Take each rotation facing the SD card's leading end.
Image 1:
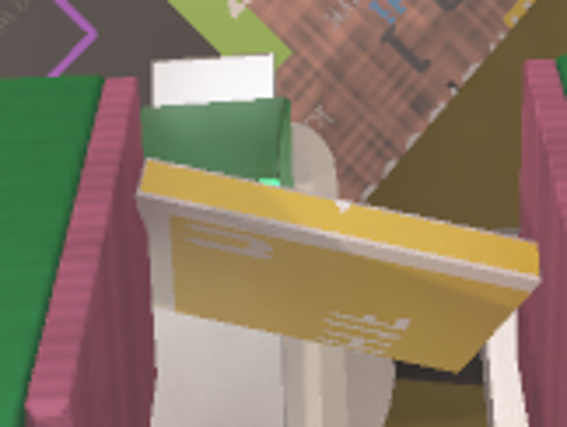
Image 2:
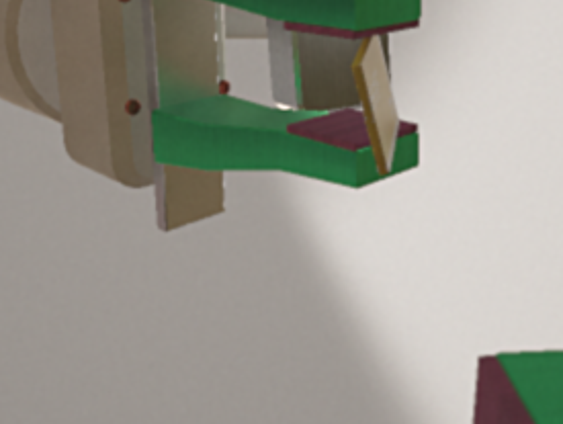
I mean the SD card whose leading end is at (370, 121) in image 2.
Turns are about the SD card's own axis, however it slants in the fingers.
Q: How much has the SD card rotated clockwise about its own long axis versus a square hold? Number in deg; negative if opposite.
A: -13
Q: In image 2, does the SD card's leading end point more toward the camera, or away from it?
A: Toward
